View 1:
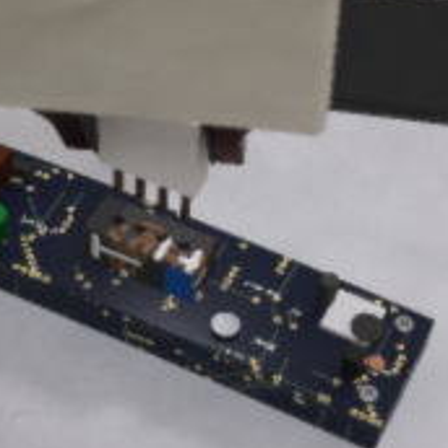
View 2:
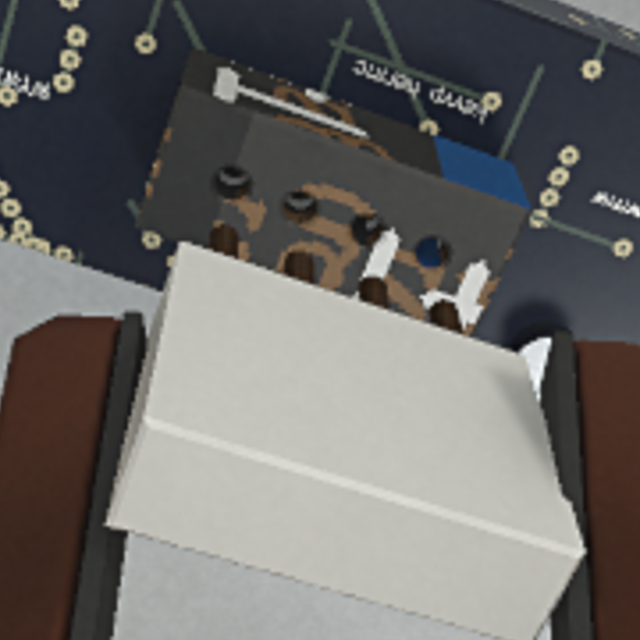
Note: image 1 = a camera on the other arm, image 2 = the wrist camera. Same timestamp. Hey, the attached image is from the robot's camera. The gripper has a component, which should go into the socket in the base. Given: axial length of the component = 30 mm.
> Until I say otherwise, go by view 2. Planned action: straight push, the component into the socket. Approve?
Yes. It's lined up and straight, so slide it straight in.
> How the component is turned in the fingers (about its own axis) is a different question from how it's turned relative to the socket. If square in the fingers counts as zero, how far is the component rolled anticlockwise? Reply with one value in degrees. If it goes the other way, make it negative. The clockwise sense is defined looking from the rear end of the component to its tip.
-18.2
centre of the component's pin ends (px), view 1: (151, 202)
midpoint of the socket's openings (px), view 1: (150, 232)
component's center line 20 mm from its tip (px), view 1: (153, 135)
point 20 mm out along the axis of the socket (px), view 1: (152, 169)
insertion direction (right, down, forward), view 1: [0.02, 0.46, 0.89]
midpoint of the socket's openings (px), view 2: (333, 220)
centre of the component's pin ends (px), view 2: (335, 276)
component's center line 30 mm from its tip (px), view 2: (348, 538)
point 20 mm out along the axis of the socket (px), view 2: (338, 344)
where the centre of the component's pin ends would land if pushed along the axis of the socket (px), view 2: (333, 220)
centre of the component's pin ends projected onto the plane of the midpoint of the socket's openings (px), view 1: (150, 232)
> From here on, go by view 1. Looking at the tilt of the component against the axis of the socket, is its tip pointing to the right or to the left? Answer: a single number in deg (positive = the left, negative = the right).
0.1
